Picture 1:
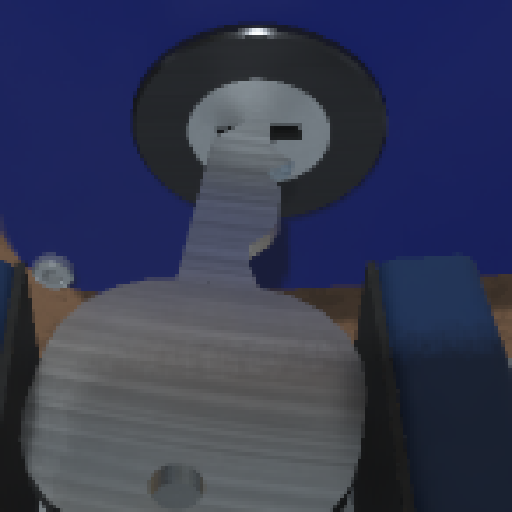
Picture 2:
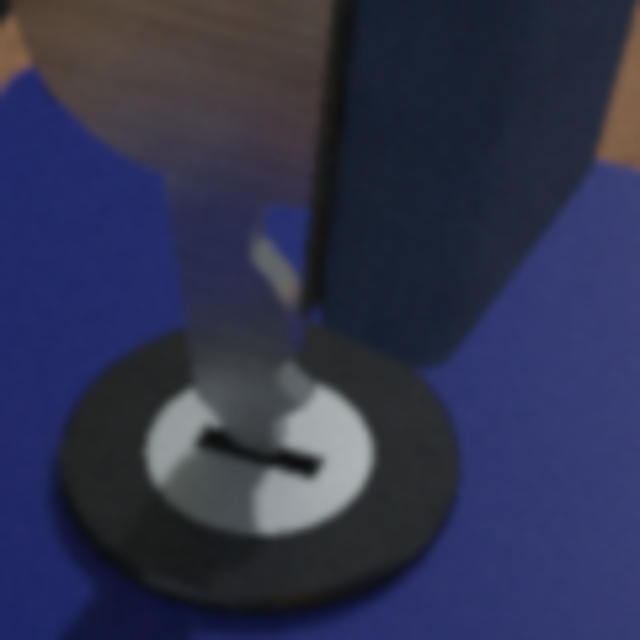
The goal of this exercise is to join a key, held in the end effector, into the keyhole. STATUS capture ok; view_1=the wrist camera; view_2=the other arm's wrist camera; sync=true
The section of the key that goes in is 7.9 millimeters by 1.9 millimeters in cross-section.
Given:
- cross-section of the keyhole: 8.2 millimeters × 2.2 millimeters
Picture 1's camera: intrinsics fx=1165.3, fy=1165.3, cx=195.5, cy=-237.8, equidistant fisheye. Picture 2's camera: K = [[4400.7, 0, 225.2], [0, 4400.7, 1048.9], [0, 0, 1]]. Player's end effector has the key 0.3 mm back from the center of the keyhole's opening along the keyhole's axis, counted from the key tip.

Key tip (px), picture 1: [257, 129]
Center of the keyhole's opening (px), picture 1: [258, 133]
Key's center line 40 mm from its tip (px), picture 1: [179, 483]
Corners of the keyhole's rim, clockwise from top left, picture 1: [215, 127], [300, 123], [301, 139], [218, 143]
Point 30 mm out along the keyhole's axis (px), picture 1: [245, 382]
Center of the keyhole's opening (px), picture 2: [259, 452]
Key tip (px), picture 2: [263, 440]
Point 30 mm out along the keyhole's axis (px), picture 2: [260, 75]
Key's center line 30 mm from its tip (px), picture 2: [213, 52]
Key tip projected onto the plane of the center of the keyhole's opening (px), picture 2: [263, 444]
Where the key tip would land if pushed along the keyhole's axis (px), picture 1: [258, 127]
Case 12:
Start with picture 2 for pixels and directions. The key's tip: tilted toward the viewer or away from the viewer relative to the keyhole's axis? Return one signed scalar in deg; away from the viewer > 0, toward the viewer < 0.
-2
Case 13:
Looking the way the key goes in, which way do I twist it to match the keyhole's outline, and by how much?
Counterclockwise, 7°
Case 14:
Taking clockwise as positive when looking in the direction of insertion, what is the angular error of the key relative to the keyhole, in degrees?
7°
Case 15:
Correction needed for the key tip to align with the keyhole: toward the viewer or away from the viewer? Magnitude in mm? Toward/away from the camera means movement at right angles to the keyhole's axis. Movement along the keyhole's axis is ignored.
Toward, 0.7 mm
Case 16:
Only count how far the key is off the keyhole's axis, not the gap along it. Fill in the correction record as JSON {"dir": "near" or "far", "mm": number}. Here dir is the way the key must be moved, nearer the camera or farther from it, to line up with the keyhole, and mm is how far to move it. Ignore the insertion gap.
{"dir": "near", "mm": 0.7}
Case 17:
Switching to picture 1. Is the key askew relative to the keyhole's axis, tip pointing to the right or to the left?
Right
